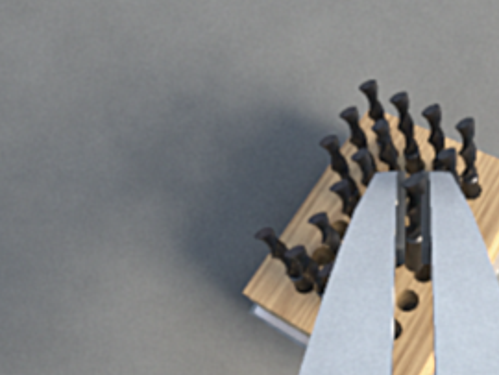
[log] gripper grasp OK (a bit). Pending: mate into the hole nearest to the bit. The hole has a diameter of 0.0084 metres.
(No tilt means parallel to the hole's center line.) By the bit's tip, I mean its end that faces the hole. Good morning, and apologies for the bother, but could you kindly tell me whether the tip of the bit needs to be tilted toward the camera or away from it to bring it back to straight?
Toward
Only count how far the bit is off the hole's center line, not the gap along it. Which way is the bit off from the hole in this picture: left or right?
left
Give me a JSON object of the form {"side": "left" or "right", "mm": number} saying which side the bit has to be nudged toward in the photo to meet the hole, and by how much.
{"side": "right", "mm": 2.6}
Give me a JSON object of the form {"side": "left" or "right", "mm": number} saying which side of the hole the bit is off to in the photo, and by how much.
{"side": "left", "mm": 2.6}
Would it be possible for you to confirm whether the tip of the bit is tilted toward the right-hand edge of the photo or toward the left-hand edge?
It is tilted toward the left-hand edge.
